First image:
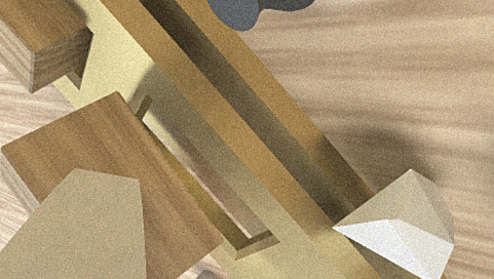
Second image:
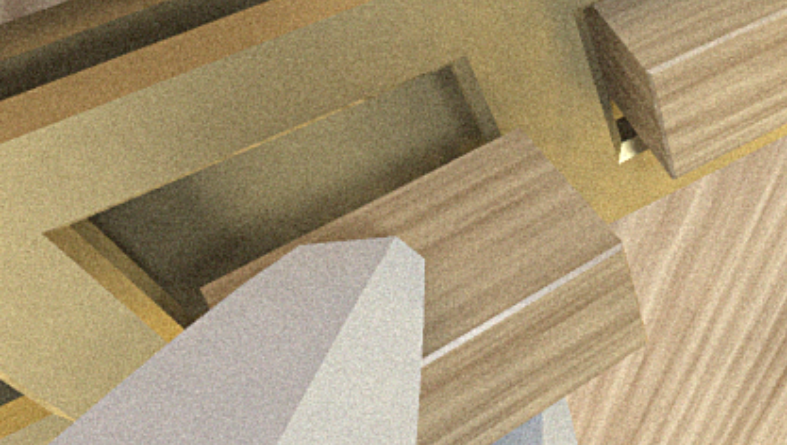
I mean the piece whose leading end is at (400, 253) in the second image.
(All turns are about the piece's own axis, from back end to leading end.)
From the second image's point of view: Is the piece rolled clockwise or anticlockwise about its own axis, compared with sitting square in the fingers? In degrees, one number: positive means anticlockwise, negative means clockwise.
-16
